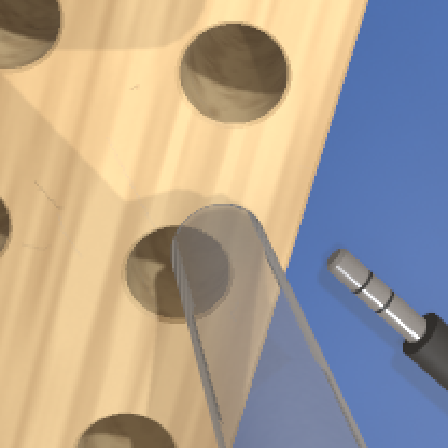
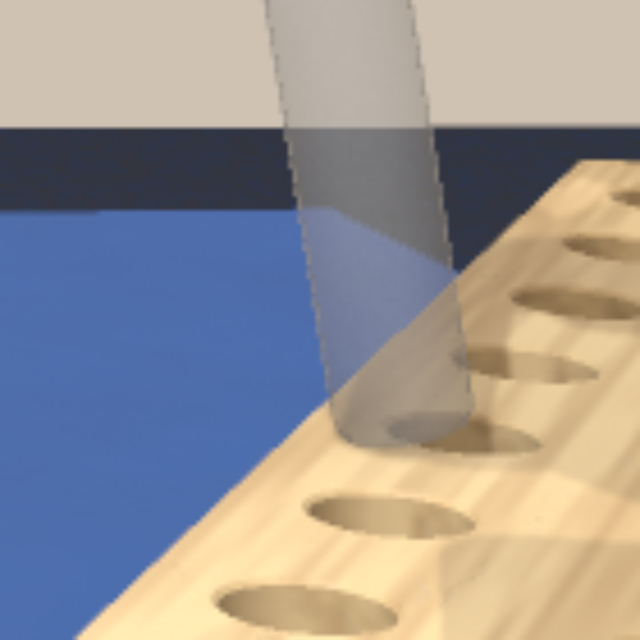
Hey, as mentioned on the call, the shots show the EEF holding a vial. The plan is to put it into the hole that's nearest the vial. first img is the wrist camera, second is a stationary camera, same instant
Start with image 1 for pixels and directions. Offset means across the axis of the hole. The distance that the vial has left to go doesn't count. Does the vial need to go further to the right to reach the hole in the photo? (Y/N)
N
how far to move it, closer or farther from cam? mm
farther, 5.7 mm
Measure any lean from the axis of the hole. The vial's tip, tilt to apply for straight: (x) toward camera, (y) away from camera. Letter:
x
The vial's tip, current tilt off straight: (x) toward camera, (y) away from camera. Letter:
y
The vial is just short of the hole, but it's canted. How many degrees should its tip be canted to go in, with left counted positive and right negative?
-12.6°
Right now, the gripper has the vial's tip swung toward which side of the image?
Left
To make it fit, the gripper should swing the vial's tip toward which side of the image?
Right
